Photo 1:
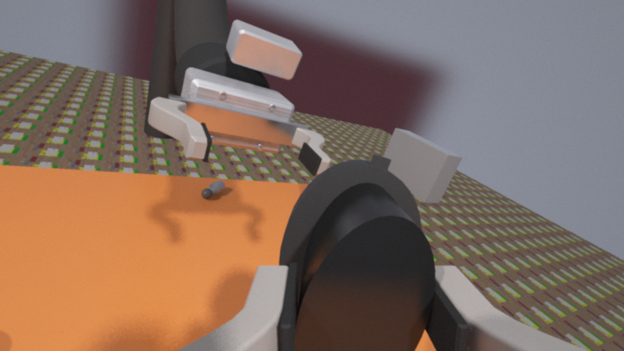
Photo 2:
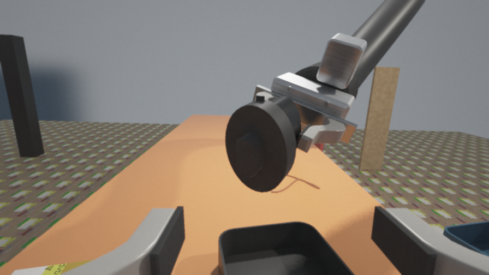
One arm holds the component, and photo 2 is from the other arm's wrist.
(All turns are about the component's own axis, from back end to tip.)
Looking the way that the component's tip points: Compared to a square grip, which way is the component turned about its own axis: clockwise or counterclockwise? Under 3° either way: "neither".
clockwise
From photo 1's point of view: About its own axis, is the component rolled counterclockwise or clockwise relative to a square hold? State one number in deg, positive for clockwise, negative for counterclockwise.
18
